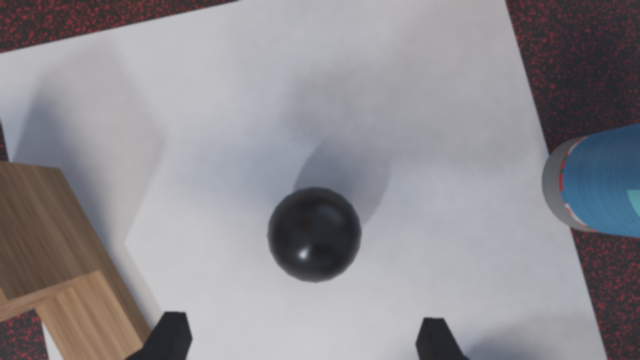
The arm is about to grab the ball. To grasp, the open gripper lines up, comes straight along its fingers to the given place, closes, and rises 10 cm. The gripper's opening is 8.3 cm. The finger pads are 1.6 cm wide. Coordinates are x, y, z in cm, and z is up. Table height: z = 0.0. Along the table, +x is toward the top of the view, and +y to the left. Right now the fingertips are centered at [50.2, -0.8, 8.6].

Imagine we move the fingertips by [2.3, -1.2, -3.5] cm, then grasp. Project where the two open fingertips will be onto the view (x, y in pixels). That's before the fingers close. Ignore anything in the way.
[243, 247] and [417, 252]

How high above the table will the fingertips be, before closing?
5.0 cm

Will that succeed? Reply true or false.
false

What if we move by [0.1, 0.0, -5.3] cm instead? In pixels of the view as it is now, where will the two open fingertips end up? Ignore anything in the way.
[227, 285] and [385, 289]

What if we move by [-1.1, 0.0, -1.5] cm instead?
[204, 339] and [407, 344]
